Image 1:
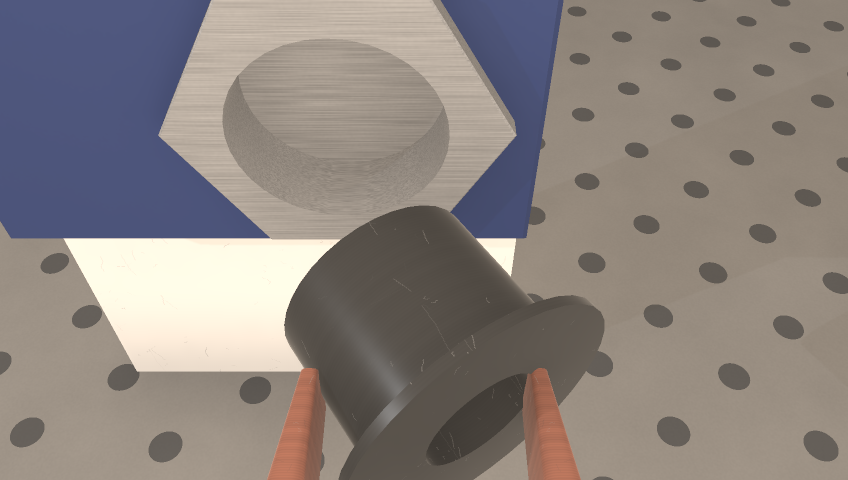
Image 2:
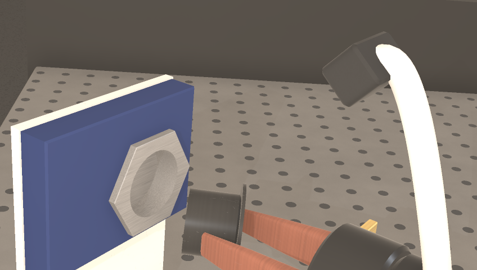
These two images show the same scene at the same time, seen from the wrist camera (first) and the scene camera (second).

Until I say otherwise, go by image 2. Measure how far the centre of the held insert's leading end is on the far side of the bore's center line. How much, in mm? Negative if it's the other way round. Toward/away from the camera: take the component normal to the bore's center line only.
+18.3
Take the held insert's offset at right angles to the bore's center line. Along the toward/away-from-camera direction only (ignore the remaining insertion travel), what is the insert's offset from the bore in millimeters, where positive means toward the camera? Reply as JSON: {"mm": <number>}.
{"mm": -18.3}
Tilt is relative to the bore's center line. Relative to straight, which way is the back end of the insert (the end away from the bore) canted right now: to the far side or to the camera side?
Far side
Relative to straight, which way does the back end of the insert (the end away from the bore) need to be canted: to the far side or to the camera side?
Camera side
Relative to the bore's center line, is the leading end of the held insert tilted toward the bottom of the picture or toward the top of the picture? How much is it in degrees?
17° down
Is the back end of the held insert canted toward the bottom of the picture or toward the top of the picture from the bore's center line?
Up
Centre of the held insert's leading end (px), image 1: (378, 286)
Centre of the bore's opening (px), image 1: (337, 136)
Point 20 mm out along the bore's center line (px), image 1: (327, 213)
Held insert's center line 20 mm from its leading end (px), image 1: (437, 363)
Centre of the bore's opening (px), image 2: (154, 183)
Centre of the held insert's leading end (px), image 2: (186, 220)
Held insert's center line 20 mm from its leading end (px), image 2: (219, 225)
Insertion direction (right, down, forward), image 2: [-0.81, -0.30, 0.50]
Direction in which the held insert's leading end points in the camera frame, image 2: [-0.99, -0.13, -0.03]
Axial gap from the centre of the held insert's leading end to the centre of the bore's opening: 19.5 mm
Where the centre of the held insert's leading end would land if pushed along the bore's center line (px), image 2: (161, 209)
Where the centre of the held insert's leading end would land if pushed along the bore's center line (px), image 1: (382, 213)
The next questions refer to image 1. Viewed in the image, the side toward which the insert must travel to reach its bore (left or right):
Left
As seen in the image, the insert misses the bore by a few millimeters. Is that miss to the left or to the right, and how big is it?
To the right, 10.2 mm
